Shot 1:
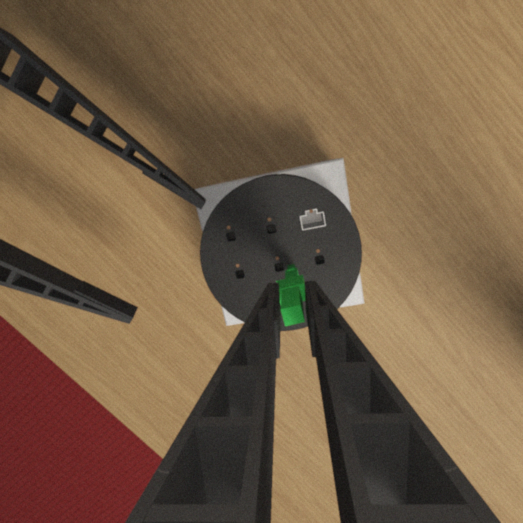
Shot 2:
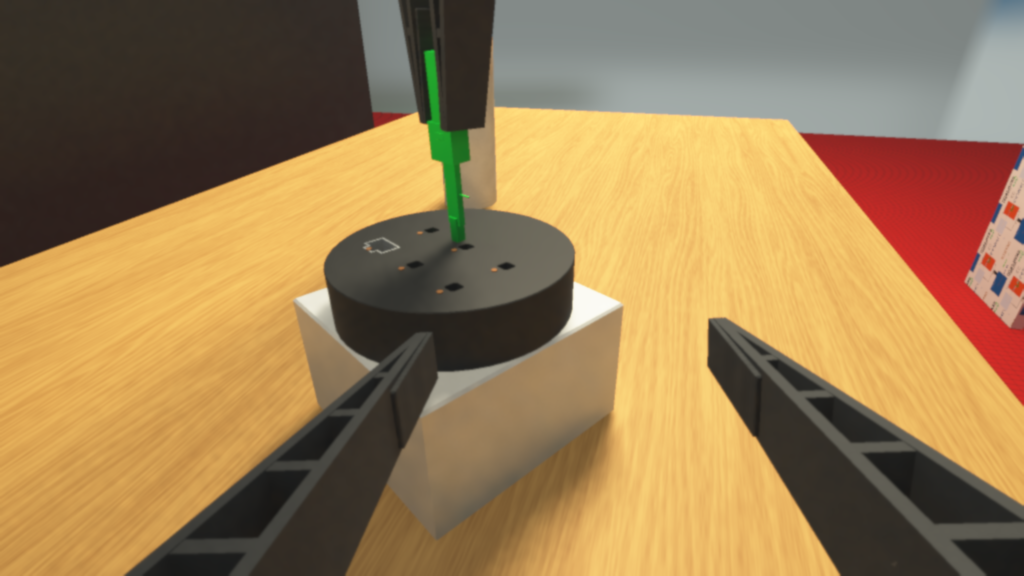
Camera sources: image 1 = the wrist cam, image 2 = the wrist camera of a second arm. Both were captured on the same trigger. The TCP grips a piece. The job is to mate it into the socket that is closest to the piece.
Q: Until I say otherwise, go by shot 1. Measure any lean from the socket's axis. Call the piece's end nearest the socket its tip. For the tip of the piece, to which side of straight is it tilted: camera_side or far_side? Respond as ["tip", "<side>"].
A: ["tip", "far_side"]
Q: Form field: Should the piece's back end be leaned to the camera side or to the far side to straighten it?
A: The back end should be leaned 1.9° to the far side.
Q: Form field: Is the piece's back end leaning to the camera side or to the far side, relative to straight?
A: The back end leans 1.9° to the camera side.
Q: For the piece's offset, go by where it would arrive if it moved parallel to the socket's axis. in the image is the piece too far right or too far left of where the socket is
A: too far right
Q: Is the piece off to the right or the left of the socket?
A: It's off to the right.
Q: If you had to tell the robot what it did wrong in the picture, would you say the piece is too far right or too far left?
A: I'd say it's too far right.
